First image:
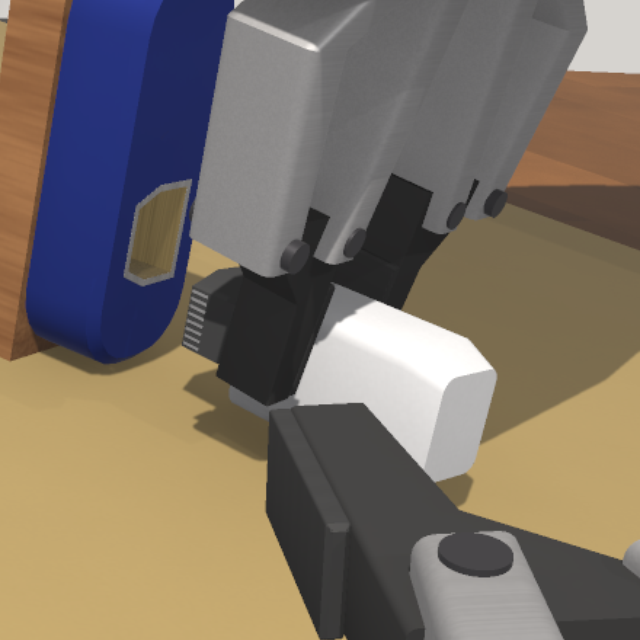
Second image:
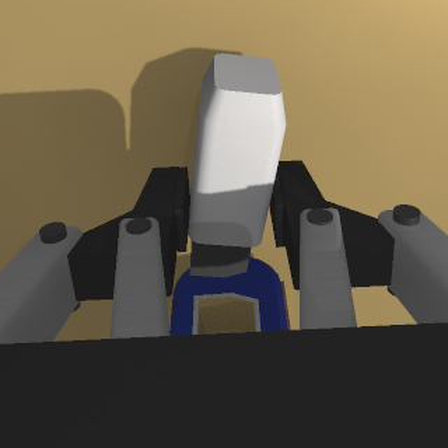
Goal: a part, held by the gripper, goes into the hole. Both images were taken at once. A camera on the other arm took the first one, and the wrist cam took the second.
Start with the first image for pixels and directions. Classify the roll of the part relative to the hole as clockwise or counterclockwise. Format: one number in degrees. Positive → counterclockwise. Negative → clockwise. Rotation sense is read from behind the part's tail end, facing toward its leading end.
1
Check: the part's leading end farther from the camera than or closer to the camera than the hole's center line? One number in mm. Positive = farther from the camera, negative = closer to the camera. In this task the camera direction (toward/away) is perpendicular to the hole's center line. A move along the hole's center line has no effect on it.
3.7
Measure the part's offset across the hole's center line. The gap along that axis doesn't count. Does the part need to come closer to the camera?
Yes.
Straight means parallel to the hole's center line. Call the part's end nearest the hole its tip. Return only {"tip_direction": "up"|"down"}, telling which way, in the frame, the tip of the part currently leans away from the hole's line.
{"tip_direction": "up"}
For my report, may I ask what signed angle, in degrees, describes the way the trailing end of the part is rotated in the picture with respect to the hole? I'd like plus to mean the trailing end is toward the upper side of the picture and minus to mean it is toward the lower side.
-4°
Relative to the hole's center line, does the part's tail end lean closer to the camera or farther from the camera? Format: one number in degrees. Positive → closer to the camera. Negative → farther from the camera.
12
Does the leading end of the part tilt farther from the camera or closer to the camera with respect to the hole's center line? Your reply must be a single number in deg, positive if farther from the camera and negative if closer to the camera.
12
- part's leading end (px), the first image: (214, 310)
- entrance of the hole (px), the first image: (156, 235)
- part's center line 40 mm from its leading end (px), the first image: (408, 402)
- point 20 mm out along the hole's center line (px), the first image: (258, 270)
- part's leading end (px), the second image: (218, 254)
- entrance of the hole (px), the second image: (226, 322)
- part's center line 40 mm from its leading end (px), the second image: (240, 112)
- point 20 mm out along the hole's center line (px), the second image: (217, 262)
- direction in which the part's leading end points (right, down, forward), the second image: [-0.12, 0.85, 0.51]
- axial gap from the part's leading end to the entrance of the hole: 13.2 mm
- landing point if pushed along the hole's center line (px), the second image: (223, 292)
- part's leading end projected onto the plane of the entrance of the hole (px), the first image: (149, 286)
